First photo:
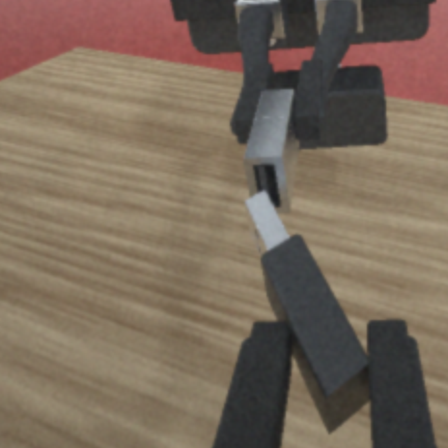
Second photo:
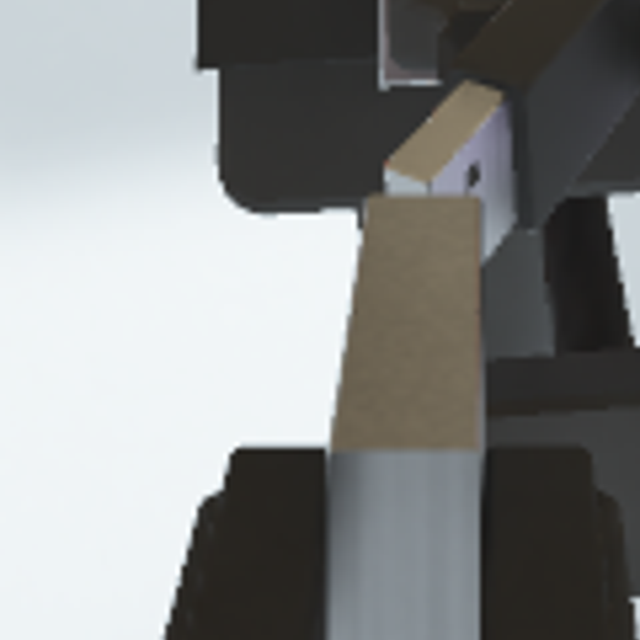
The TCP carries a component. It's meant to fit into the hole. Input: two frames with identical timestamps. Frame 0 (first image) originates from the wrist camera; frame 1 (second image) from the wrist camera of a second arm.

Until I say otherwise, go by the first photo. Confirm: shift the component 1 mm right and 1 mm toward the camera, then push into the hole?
No. Tilt the component's rear end 33° left, pivoting on its leading end. Then make that move, and guide it straight in.

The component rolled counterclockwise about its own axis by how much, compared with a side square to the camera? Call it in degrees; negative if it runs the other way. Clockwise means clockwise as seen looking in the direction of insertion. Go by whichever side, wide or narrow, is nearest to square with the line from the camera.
-10

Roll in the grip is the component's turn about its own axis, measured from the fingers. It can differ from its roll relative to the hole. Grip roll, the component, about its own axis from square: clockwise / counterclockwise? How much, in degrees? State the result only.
0°
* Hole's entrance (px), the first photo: (267, 186)
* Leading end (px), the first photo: (257, 213)
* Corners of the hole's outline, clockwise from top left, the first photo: (252, 164), (274, 163), (281, 207), (260, 208)
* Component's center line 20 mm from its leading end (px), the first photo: (302, 304)
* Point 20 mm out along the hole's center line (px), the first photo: (250, 274)
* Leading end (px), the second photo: (411, 243)
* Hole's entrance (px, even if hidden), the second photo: (423, 304)
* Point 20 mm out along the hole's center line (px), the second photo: (433, 157)
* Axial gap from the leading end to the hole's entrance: 6 mm
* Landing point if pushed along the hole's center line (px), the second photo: (406, 294)
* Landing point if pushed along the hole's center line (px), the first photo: (262, 189)

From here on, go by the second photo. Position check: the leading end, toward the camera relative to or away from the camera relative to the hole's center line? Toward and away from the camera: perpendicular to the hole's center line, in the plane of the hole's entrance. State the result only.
Toward

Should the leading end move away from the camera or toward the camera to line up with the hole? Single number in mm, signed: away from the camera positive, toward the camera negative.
1

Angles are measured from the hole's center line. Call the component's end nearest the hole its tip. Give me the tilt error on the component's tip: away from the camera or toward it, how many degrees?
Away from the camera, 14°

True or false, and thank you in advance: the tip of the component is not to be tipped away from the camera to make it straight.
True
